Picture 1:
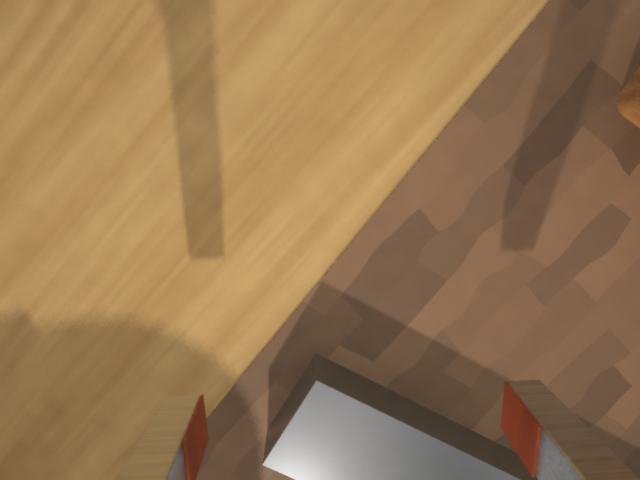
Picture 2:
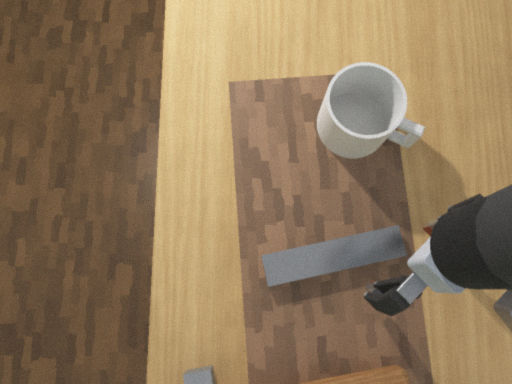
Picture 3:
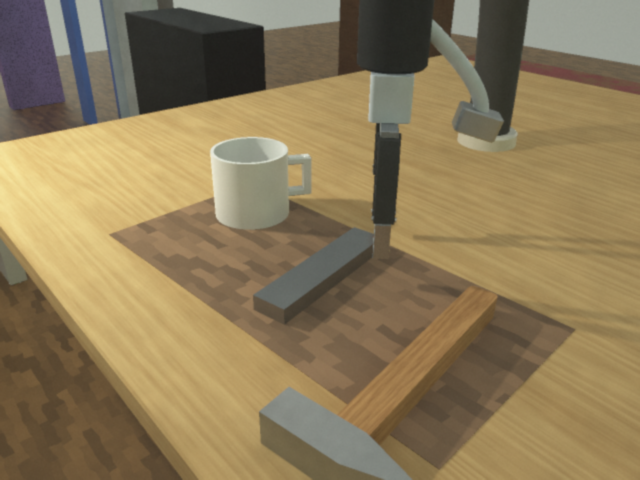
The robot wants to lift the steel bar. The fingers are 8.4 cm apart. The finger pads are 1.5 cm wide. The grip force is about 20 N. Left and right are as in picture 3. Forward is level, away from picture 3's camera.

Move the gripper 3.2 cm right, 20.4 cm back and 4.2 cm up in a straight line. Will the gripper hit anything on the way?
No.
